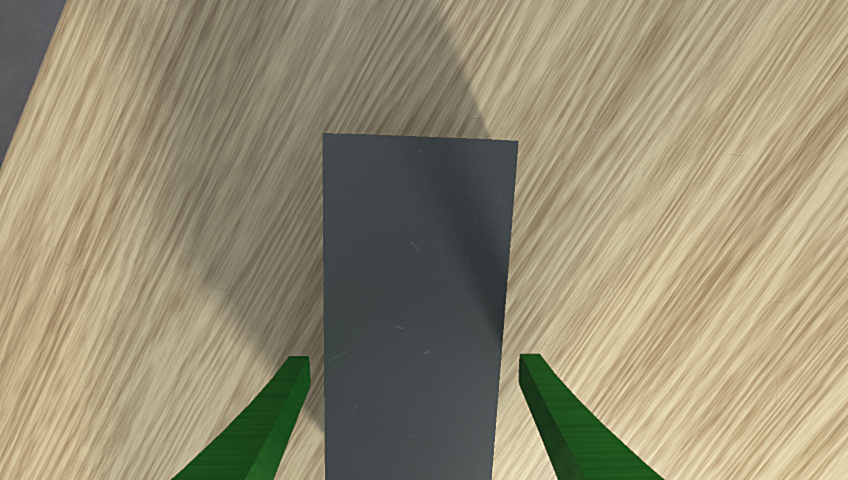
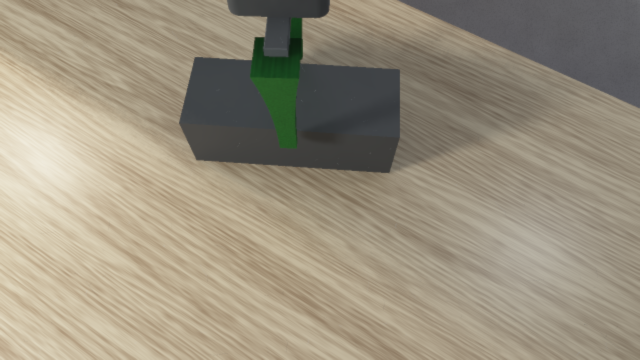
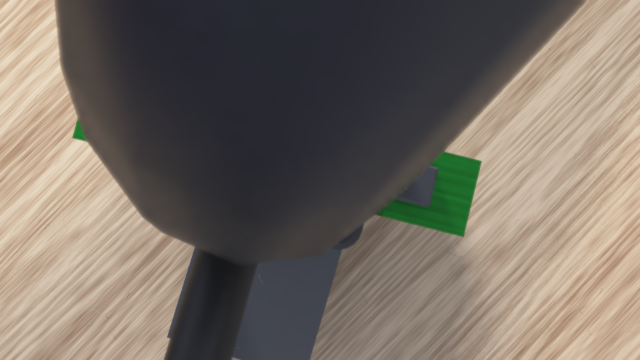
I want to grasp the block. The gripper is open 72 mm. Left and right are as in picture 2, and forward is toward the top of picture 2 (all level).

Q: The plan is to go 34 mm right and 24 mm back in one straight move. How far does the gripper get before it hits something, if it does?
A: About 10 mm
